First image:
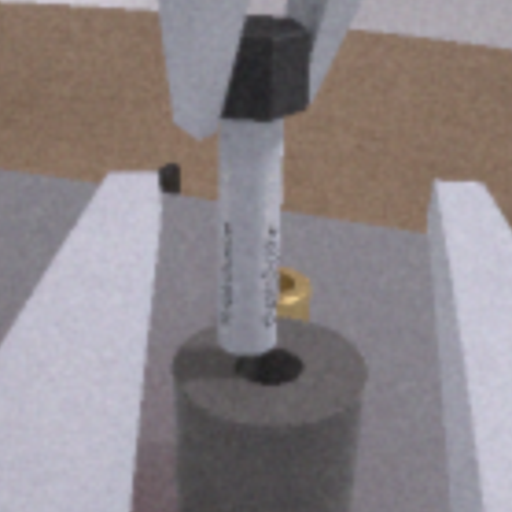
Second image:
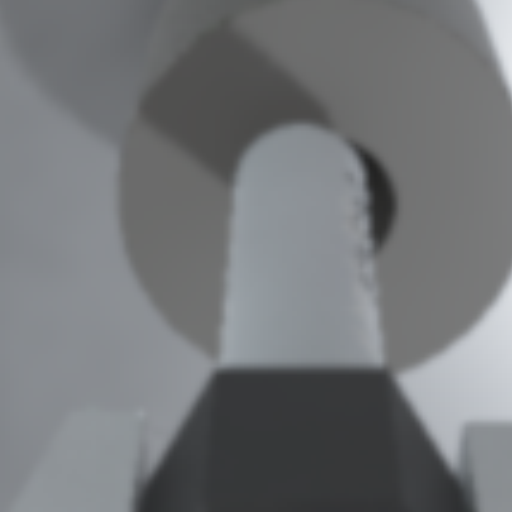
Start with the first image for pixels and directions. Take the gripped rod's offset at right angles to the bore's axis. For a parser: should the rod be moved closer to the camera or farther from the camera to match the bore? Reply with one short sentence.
It should be moved closer to the camera.

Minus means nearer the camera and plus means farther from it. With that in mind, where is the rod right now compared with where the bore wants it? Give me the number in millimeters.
+1.5 mm

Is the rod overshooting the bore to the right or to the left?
left

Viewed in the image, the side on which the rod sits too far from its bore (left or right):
Left

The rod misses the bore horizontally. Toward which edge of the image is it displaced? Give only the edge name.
left
